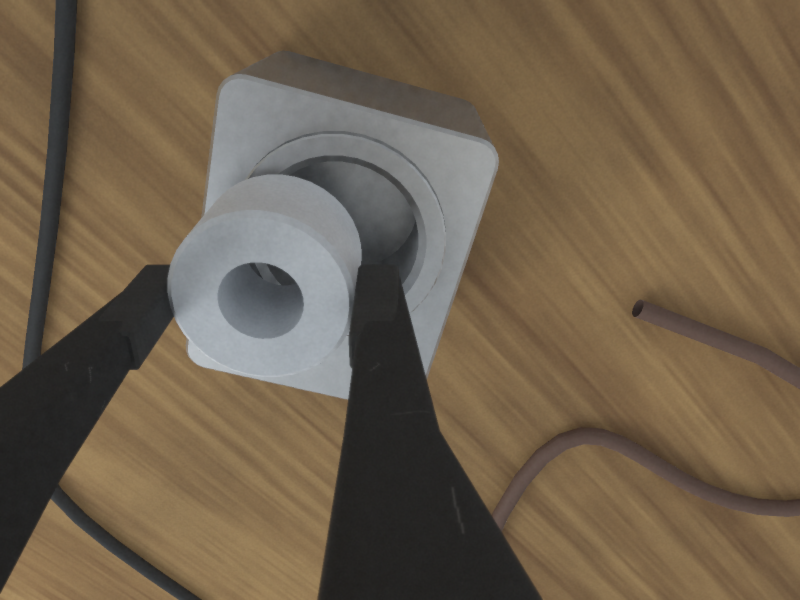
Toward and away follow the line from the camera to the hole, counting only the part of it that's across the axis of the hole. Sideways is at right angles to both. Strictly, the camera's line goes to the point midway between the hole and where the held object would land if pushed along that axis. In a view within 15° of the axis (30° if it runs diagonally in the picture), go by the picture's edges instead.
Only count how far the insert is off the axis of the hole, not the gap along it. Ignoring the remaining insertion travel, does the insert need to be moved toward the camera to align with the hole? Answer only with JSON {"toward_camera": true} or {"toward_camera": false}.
{"toward_camera": true}
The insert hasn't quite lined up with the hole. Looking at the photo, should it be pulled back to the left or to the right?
It should be pulled back to the right.
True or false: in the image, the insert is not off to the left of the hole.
False
